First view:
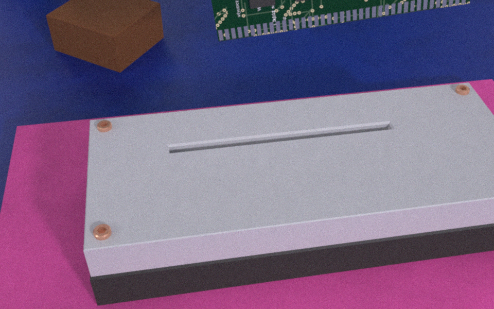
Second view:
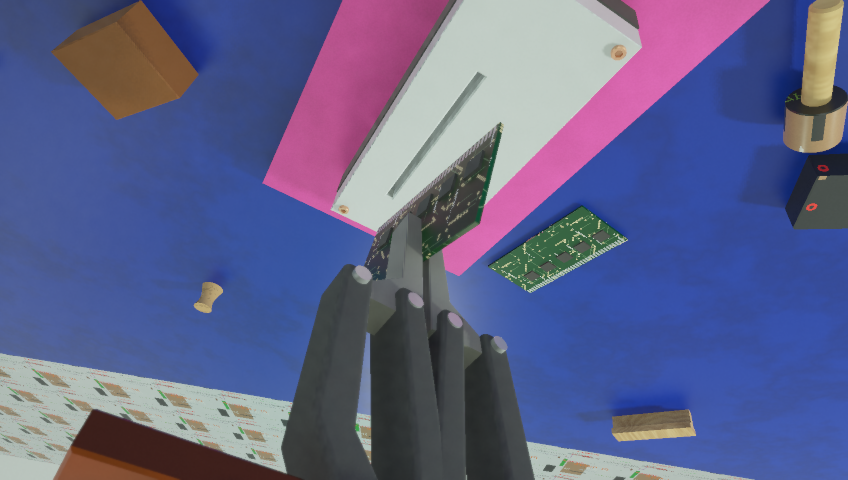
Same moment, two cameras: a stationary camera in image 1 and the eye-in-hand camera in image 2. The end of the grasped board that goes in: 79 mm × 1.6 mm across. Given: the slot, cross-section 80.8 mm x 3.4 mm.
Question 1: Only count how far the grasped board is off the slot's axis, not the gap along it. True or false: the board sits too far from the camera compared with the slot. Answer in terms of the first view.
True
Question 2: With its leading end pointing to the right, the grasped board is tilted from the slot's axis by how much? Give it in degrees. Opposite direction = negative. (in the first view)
7.5
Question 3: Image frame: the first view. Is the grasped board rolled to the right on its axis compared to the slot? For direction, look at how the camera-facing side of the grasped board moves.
No
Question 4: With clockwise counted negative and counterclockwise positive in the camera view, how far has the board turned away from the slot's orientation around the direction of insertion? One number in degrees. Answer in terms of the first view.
-4.8°
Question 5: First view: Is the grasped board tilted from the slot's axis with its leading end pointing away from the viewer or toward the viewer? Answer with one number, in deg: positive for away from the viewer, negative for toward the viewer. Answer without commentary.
-0.4
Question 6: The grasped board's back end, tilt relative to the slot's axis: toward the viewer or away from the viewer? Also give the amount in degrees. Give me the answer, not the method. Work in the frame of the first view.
0.4 deg away
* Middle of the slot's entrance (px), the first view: (282, 136)
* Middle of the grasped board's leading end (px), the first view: (343, 21)
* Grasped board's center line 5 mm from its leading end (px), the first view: (342, 7)
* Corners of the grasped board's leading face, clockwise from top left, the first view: (223, 38), (462, 2), (463, 4), (224, 41)
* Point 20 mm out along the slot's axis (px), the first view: (285, 91)
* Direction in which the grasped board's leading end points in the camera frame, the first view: [0.12, 0.75, 0.65]
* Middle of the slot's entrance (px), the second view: (429, 143)
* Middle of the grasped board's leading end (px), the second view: (431, 184)
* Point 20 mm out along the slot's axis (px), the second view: (422, 174)
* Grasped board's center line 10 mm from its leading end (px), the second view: (424, 205)
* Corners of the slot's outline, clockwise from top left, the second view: (477, 72), (484, 77), (392, 198), (386, 195)
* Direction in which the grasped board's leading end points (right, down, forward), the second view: [0.25, -0.78, 0.57]
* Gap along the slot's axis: 43.3 mm
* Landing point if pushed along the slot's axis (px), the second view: (446, 113)
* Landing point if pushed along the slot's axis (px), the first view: (329, 127)
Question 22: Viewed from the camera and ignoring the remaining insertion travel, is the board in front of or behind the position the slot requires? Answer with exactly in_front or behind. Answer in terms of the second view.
in_front
